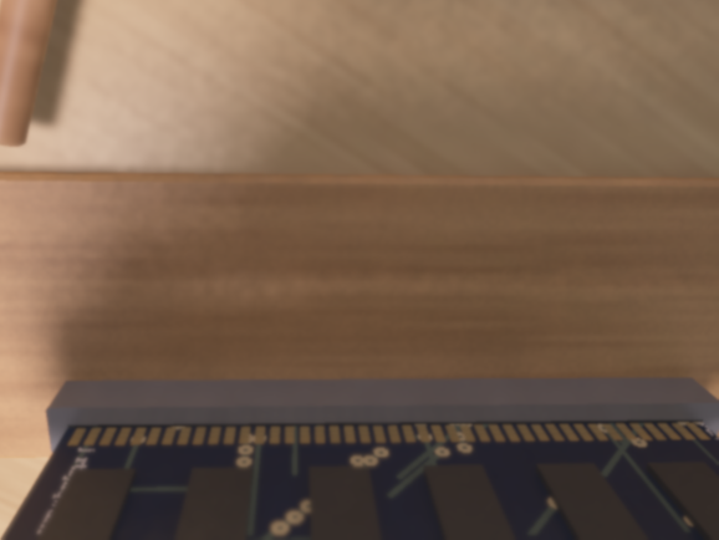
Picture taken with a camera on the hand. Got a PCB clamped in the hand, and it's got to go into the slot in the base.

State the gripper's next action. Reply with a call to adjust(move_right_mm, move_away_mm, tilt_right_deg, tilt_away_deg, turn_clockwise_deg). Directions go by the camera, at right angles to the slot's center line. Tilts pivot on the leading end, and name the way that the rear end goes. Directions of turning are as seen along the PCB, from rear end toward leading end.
adjust(0.1, -0.1, 0, 0, 0)
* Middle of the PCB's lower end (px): [391, 429]
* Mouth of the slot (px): [391, 428]
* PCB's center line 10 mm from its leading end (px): [403, 477]
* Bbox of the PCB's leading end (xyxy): [83, 421, 687, 436]
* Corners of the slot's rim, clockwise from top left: [81, 424], [690, 419], [687, 431], [82, 436]
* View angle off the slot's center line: 36°

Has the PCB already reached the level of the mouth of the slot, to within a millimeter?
Yes
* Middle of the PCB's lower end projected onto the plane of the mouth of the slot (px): [391, 428]
